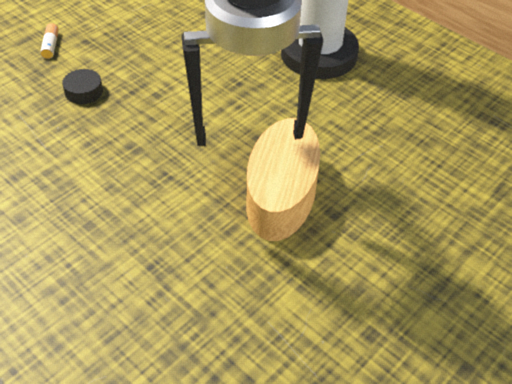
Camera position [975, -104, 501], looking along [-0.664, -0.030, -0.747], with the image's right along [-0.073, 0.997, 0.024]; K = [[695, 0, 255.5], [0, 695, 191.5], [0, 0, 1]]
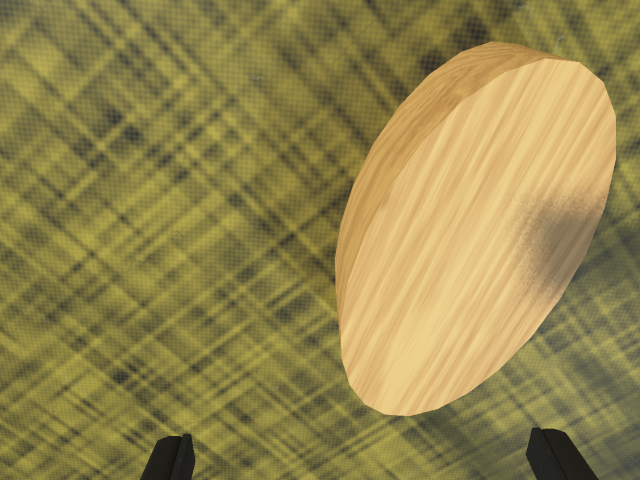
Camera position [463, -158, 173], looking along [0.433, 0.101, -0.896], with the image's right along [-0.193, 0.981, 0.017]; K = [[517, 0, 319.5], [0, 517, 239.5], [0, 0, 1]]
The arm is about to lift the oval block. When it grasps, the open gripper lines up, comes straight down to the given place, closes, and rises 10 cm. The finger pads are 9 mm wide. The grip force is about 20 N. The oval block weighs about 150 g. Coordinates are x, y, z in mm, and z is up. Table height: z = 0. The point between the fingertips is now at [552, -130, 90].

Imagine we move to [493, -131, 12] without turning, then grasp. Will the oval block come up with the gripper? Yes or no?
No

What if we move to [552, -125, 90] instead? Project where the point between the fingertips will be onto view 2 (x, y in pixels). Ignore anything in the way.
[379, 446]
